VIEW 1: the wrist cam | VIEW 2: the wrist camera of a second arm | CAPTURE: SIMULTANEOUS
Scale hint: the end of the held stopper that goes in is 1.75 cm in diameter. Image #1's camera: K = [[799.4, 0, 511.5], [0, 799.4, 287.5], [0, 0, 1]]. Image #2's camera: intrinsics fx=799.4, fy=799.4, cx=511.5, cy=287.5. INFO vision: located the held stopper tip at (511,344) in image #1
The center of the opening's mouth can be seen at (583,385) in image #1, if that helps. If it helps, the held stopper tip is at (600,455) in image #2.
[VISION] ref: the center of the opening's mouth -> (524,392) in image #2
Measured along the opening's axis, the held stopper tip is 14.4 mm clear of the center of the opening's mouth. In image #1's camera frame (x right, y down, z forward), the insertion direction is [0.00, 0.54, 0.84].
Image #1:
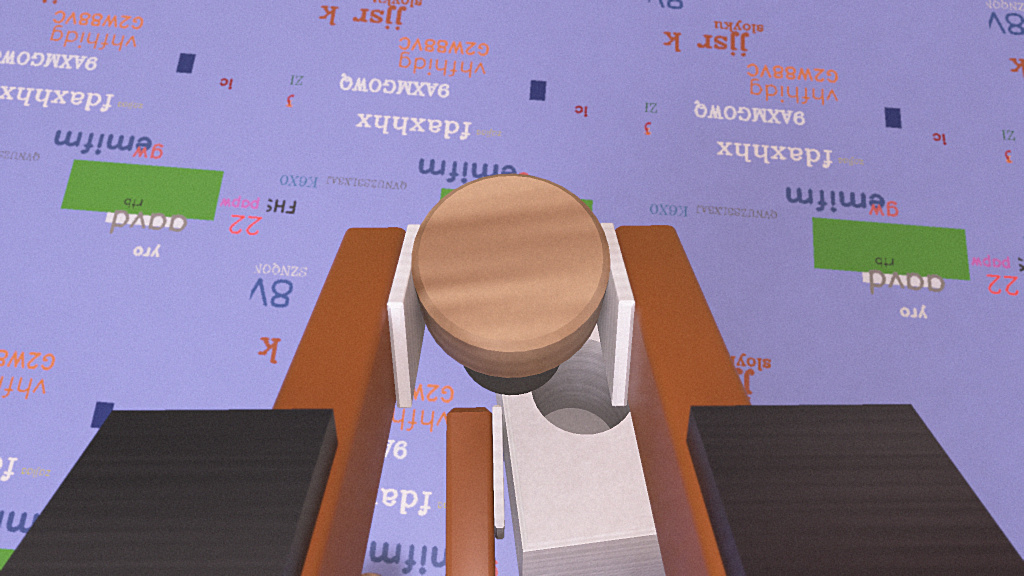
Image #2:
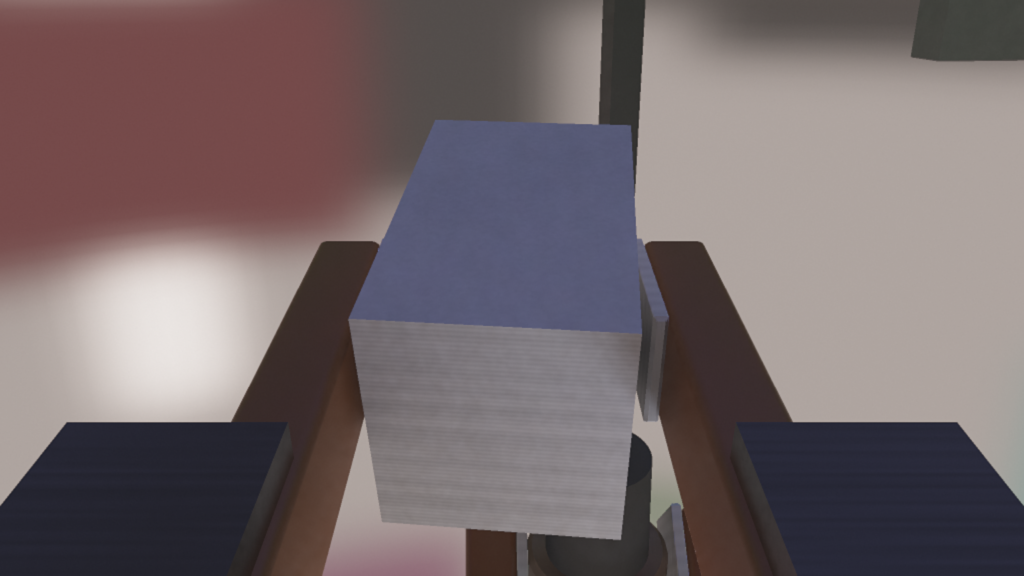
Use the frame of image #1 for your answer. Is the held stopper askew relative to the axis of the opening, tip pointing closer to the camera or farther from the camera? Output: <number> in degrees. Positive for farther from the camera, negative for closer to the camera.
8
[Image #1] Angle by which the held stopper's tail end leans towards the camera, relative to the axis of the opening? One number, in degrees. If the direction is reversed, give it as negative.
8
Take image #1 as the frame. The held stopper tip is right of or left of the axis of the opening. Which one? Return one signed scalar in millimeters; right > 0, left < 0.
-12.3
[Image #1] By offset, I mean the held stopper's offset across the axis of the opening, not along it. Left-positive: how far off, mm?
12.3 mm
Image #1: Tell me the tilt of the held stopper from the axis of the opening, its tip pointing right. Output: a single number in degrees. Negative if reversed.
-1
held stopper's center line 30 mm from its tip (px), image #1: (510,258)
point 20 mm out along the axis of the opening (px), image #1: (593,327)
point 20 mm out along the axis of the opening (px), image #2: (524,481)
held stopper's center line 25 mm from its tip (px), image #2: (595,567)
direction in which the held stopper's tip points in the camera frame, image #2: [-0.02, -0.89, -0.46]
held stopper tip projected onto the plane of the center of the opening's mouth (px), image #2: (605,389)
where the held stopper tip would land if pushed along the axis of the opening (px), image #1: (511,384)
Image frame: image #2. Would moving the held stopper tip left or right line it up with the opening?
left
